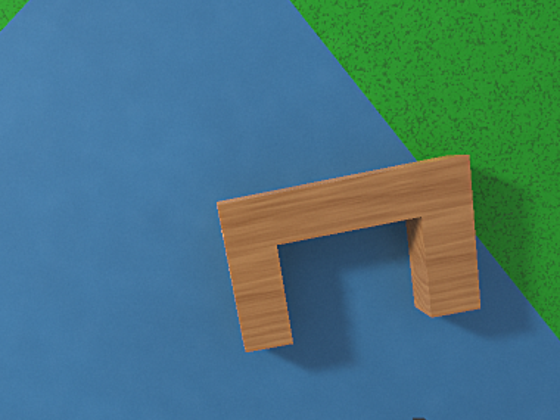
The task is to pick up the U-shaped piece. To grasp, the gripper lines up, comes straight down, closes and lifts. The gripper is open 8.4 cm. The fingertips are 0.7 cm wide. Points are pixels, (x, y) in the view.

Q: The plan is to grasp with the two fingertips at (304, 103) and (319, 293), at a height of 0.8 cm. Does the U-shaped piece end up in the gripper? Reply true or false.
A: true
